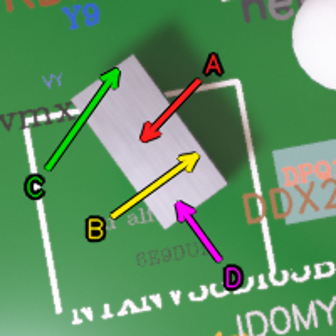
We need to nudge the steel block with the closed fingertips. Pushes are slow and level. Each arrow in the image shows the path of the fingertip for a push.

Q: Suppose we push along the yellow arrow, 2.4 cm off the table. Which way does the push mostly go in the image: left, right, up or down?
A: right

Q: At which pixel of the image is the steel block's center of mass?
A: (153, 142)

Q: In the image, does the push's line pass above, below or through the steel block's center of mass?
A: Below it

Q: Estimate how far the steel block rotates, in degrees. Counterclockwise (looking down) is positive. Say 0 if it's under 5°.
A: 47
